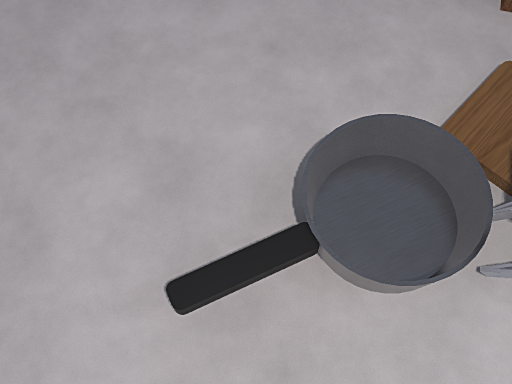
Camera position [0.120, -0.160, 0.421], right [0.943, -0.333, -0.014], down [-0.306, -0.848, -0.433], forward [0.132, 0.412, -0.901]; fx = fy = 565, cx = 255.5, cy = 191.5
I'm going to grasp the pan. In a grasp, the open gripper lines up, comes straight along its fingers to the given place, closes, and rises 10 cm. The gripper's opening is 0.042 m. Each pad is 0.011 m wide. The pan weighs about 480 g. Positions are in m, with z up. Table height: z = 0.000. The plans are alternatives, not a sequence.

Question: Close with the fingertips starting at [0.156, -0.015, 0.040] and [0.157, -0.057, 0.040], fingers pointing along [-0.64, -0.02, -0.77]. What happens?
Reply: It swings in the fingers, since they grip too far from its center of mass.

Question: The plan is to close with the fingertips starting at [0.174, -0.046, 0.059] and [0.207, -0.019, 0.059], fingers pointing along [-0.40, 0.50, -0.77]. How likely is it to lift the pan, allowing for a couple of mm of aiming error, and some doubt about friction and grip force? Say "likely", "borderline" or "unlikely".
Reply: unlikely
